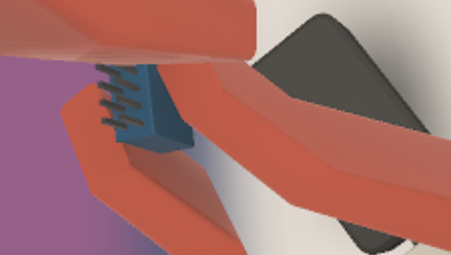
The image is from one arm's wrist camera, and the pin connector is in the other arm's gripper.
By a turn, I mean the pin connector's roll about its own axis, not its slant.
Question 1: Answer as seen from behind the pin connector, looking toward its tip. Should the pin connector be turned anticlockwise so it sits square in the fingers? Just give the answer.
no
